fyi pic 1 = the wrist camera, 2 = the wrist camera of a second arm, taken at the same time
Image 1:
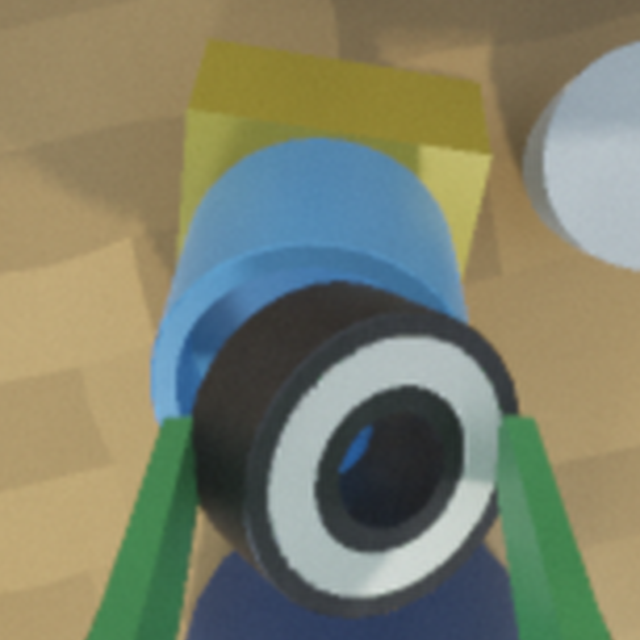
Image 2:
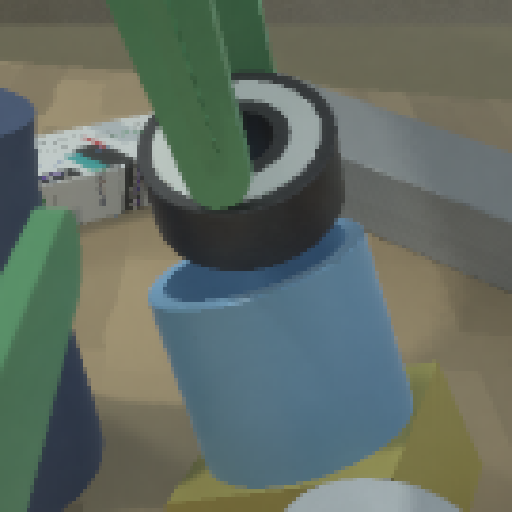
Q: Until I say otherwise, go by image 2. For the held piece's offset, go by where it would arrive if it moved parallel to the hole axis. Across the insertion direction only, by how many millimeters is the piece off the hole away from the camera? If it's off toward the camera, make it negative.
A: -2.5 mm
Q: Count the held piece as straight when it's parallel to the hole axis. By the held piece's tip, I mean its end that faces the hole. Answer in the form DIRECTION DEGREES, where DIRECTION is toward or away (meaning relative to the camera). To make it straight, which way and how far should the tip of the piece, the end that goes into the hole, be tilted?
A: toward 32.7
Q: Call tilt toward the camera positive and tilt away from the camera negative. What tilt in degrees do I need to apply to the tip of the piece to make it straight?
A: +32.7°
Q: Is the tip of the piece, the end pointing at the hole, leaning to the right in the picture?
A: No
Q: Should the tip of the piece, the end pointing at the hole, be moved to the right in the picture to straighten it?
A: Yes
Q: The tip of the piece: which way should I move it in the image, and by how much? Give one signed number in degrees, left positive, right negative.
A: -2.9°
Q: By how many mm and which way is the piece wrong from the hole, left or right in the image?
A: 2.5 mm right
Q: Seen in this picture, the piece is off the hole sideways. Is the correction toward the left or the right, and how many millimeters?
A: Toward the left, 2.5 mm
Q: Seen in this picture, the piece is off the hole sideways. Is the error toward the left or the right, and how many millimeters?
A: Toward the right, 2.5 mm
